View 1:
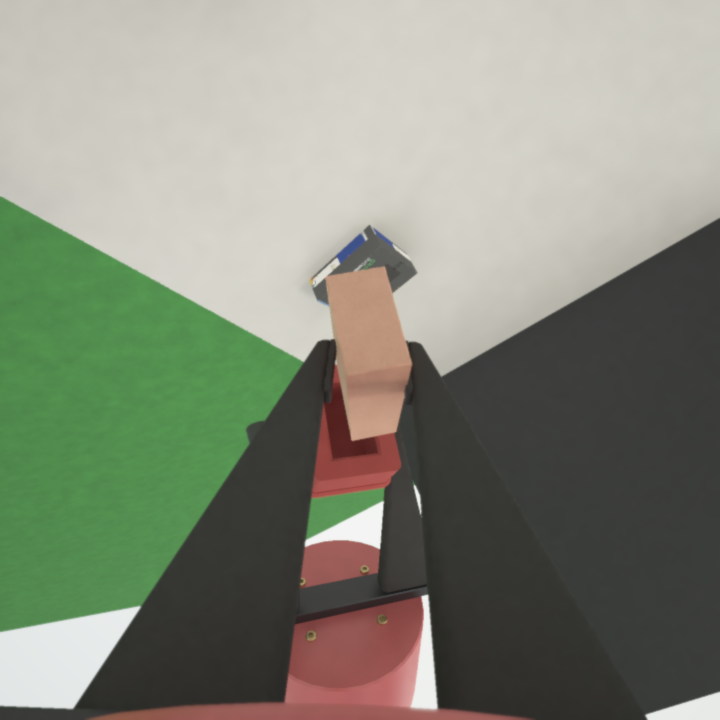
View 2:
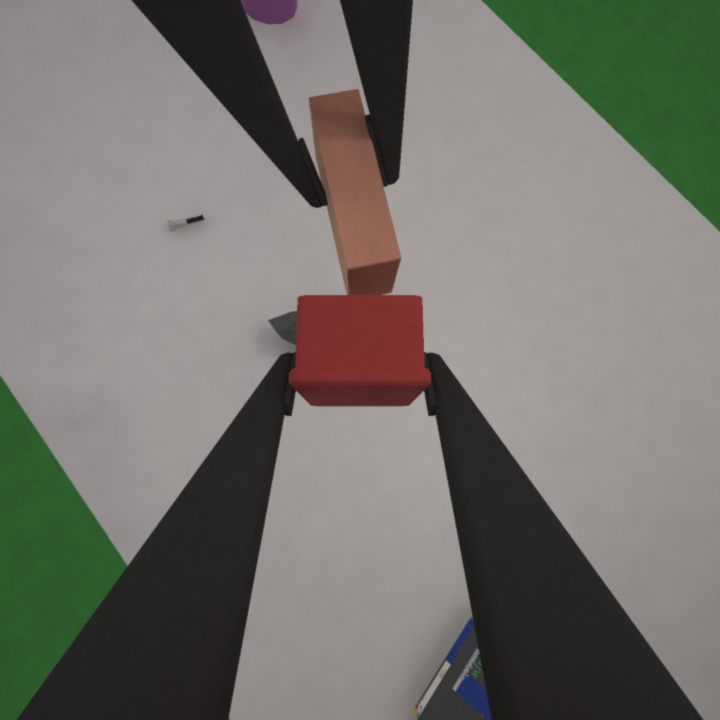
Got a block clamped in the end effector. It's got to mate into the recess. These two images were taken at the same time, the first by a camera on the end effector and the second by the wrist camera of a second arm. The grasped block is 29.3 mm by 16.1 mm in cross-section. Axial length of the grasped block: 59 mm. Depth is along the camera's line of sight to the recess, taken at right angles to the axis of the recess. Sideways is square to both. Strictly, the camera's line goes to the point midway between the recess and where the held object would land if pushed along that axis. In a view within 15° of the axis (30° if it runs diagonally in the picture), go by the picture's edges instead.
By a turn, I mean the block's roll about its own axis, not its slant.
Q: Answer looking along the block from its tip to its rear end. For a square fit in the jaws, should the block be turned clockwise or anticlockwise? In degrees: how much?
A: Anticlockwise, 13 degrees
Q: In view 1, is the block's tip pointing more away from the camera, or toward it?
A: Away
